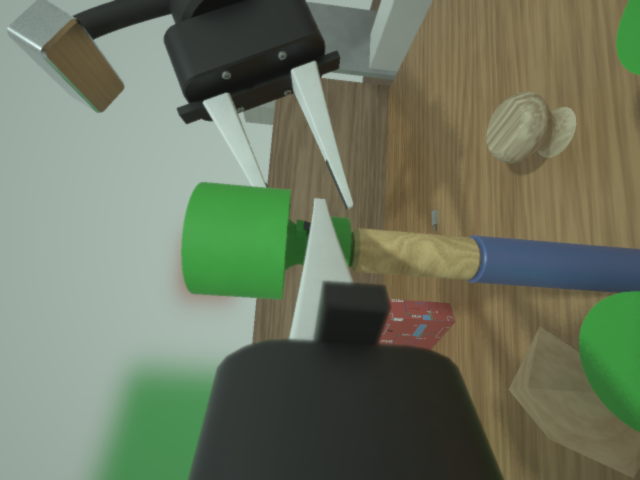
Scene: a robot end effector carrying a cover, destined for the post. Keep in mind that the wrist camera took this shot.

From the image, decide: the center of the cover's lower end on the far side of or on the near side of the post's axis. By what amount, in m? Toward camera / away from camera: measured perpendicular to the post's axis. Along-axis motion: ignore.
Can't tell exactly from this view: probably between 0.0090 m to the near side and 0.0020 m to the far side. I'd look again from closer, or from another side.
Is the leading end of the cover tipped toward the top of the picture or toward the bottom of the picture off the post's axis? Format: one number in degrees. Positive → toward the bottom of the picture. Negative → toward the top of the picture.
0.0
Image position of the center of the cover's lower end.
(345, 248)
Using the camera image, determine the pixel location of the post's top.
(351, 249)
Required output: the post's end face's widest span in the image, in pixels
35
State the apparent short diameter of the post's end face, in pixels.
6
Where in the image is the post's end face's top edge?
(352, 232)
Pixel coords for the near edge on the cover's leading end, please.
(351, 249)
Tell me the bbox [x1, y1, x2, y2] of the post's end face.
[347, 232, 354, 267]
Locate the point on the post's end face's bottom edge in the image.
(349, 267)
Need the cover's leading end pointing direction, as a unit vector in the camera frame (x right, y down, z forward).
[0.99, 0.08, 0.08]
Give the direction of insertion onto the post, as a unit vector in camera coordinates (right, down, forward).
[0.99, 0.08, 0.08]
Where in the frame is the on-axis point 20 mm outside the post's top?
(308, 246)
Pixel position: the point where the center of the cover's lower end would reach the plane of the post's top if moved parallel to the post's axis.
(351, 249)
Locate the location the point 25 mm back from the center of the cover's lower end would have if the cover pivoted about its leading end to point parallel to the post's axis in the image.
(291, 244)
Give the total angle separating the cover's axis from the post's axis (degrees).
0.0
